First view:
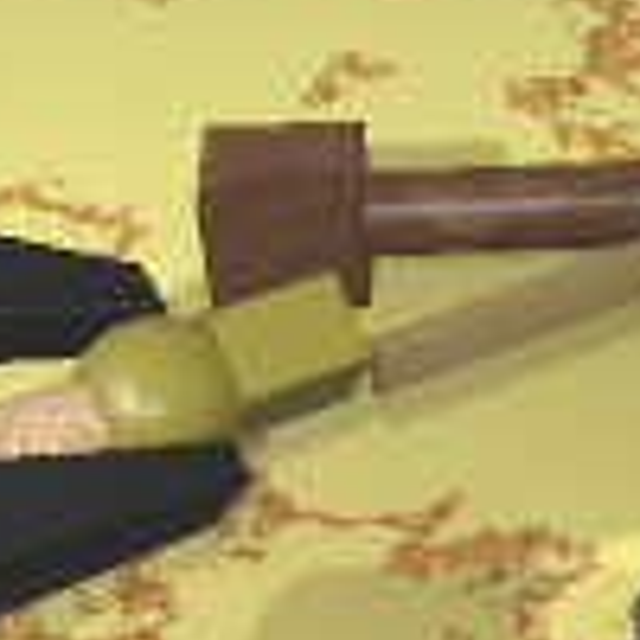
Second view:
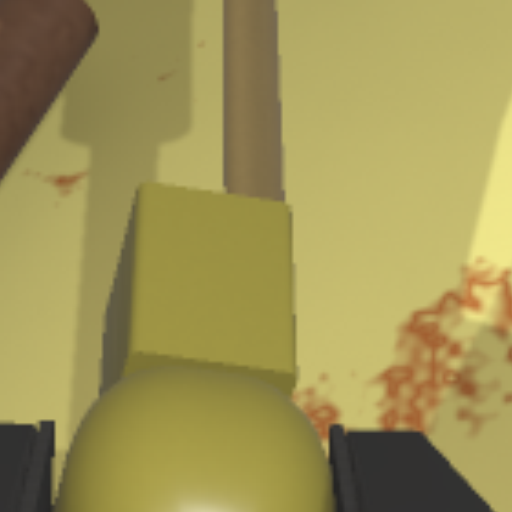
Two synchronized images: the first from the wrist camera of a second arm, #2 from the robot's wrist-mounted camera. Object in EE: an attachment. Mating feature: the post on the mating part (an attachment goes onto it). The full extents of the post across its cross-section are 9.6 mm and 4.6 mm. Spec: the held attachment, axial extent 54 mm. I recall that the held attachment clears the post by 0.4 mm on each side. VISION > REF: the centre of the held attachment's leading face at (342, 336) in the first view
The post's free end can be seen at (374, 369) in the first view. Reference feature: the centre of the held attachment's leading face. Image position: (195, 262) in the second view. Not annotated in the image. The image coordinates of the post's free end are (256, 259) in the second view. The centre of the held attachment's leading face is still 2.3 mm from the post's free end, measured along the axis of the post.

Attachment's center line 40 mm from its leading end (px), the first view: (53, 440)
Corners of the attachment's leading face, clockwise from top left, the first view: (333, 267), (374, 355), (350, 400), (312, 317)
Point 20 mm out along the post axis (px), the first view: (235, 421)
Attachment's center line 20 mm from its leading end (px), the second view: (191, 459)
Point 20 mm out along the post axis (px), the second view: (260, 450)
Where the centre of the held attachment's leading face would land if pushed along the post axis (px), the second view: (195, 242)
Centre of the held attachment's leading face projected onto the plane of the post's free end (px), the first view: (358, 330)
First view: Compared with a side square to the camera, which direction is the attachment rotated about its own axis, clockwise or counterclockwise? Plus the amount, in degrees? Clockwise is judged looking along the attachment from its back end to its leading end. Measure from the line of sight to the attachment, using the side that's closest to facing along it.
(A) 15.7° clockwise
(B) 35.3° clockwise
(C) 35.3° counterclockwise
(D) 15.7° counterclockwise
D
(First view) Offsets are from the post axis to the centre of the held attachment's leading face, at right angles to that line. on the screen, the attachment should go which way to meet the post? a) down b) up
a
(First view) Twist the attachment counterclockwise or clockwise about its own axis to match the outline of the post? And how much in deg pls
Counterclockwise, 32.4°
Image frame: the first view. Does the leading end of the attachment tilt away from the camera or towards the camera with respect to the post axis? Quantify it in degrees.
Towards, 0.3°
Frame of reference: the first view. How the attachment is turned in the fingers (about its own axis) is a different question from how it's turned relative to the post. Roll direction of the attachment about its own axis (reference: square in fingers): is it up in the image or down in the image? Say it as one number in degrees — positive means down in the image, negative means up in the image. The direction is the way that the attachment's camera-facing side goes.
10.5
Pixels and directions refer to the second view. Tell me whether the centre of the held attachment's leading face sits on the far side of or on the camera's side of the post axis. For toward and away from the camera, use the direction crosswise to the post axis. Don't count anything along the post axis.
Camera's side
